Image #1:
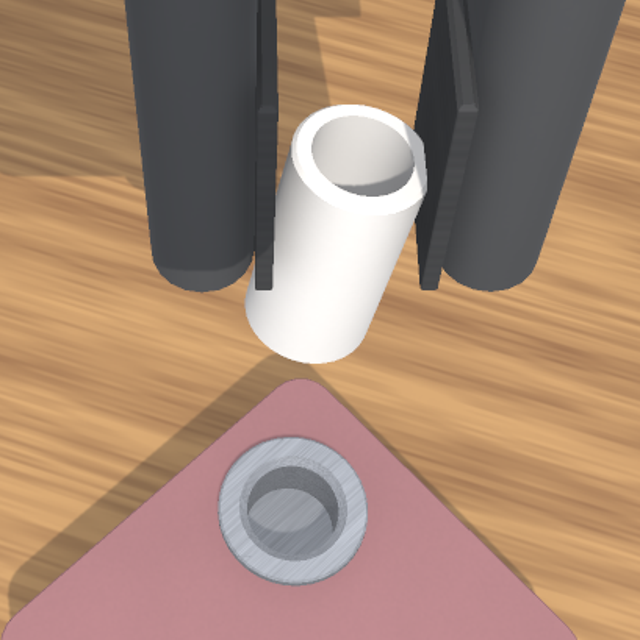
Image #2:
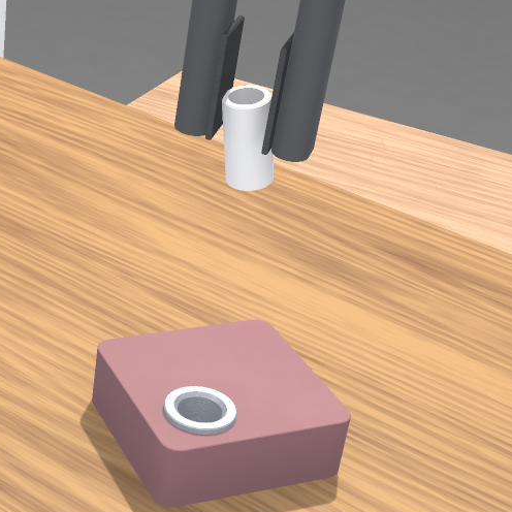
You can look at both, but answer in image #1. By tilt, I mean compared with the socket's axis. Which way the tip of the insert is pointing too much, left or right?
It points too much to the left.
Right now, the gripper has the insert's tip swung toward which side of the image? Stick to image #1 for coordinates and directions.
Left
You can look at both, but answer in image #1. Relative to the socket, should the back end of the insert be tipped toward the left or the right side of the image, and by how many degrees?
Toward the left side, 6 degrees
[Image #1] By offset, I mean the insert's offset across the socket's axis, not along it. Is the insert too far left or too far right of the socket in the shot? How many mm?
Left, 2.8 mm
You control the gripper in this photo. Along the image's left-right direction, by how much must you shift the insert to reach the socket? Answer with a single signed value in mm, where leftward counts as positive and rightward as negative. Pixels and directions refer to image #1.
-2.8 mm
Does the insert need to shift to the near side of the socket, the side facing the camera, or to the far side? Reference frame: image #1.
far
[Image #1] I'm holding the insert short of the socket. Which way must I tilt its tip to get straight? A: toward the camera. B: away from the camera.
B
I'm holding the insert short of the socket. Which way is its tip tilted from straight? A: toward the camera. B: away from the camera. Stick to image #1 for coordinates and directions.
A
